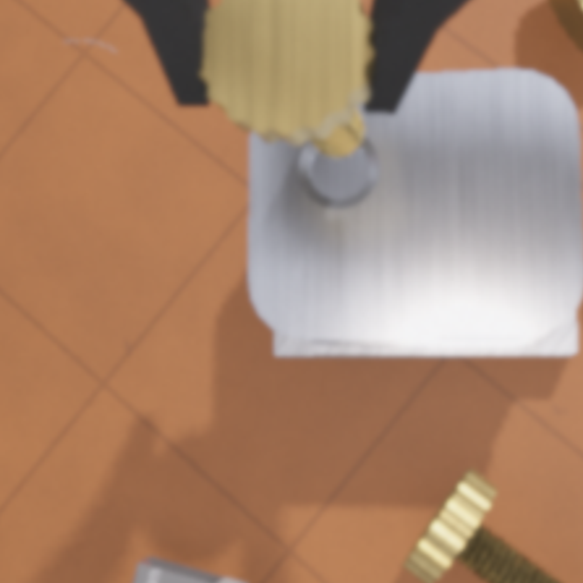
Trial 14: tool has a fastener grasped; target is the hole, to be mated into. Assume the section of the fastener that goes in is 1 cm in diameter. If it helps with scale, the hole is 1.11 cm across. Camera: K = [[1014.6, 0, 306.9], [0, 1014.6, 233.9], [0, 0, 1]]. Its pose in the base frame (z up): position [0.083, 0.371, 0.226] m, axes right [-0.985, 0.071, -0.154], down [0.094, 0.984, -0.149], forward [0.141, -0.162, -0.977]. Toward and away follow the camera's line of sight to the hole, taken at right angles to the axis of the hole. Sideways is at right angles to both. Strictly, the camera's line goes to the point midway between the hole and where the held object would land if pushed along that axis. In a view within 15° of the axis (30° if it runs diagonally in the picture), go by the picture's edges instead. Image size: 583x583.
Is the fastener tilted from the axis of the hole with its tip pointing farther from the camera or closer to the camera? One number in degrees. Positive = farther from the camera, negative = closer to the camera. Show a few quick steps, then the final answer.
If it were straight, the fastener would be seen about 16° from end-on
It's seen about 15° from end-on
Its top leans 16 - 15 = 1° closer to the camera, so its tip points farther from the camera
So: 1
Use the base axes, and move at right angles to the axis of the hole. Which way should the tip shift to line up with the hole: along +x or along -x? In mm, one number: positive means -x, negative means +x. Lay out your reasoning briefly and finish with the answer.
Move right ≈ -3.0 mm, along [-0.92, -0.39, 0.00]
Move farther from the camera ≈ -6.0 mm, along [0.39, -0.92, 0.00]
x: -3.0 × -0.92 + -6.0 × 0.39 = 0.4 mm
So: -0.4
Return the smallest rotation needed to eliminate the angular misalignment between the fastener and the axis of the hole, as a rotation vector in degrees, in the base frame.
[1, -1, 0]
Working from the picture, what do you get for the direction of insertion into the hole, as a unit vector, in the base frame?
[0.00, 0.00, -1.00]
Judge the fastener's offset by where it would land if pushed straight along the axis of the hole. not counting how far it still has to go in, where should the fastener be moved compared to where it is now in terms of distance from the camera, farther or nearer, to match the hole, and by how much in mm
nearer, 6.0 mm
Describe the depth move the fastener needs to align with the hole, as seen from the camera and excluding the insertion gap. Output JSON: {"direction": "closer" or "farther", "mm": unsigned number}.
{"direction": "closer", "mm": 6.0}
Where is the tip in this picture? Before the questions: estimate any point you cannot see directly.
(338, 132)
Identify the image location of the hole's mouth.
(338, 168)
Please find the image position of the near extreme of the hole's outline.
(352, 194)
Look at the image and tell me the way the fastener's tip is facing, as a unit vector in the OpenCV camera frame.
[0.17, 0.13, 0.98]
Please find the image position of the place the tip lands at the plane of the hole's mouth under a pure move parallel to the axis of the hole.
(338, 132)
